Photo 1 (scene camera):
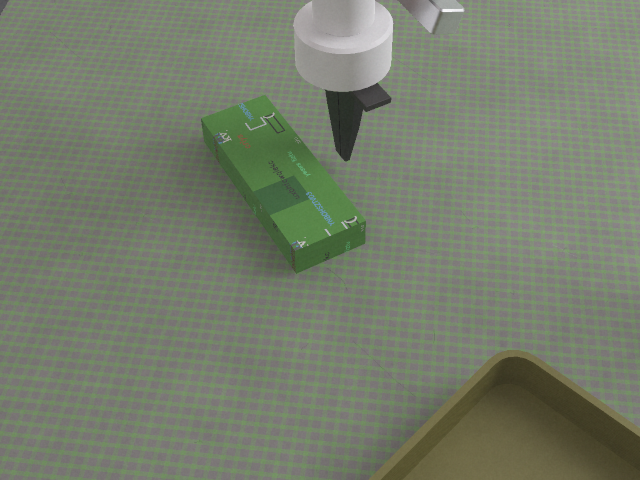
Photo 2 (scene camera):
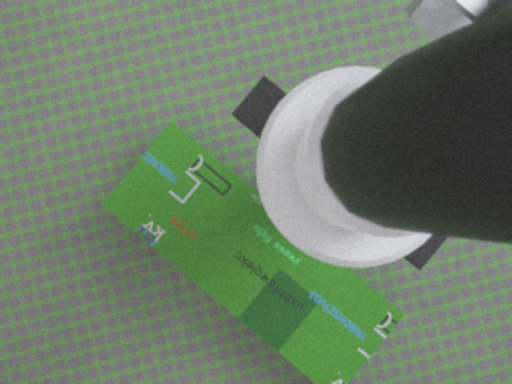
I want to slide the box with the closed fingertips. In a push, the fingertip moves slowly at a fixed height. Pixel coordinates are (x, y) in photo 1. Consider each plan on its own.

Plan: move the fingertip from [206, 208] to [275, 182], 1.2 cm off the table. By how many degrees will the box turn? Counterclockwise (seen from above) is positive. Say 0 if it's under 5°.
0

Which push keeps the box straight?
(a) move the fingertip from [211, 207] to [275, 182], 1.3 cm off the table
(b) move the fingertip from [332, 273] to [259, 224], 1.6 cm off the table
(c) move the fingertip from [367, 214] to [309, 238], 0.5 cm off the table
(a)

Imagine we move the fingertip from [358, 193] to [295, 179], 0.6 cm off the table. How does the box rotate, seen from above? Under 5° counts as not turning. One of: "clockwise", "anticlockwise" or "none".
none

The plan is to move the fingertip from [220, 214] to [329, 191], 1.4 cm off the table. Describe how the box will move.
It slides, and turns counterclockwise by about 35° (seen from above).

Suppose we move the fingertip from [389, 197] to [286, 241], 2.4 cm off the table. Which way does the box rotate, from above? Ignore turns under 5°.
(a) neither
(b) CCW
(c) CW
c

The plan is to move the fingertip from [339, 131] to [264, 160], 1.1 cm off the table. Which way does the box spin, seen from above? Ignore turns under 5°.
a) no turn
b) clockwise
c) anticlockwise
c
